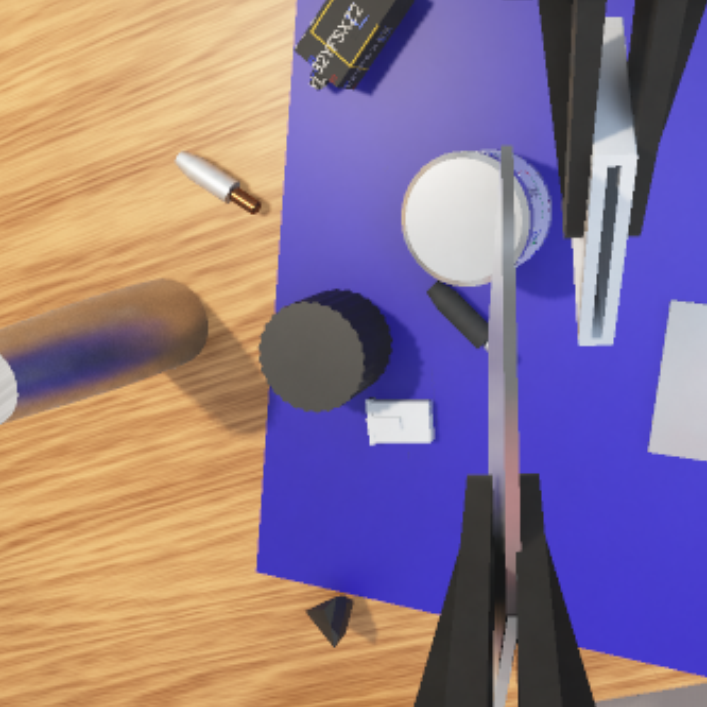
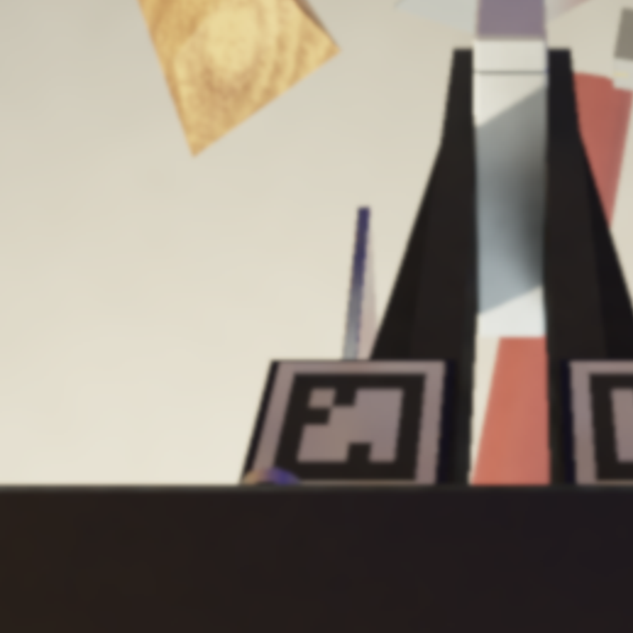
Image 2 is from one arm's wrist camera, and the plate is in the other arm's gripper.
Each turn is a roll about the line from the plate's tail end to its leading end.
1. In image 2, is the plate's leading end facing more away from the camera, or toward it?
Toward

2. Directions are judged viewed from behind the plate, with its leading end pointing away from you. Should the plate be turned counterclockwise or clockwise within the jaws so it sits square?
Counterclockwise
